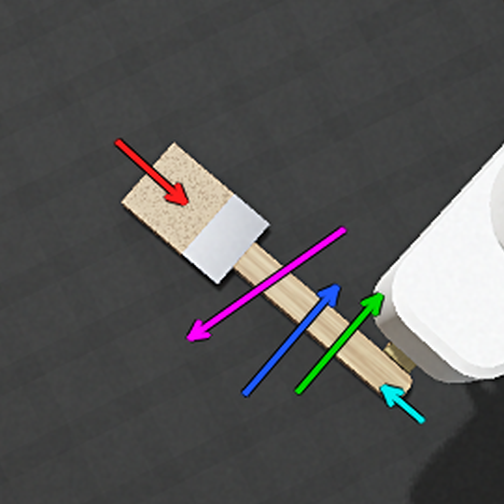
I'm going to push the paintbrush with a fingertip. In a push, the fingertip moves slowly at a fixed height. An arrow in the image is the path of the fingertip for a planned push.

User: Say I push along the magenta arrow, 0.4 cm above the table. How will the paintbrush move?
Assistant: It slides, and turns clockwise by about 50° (seen from above).
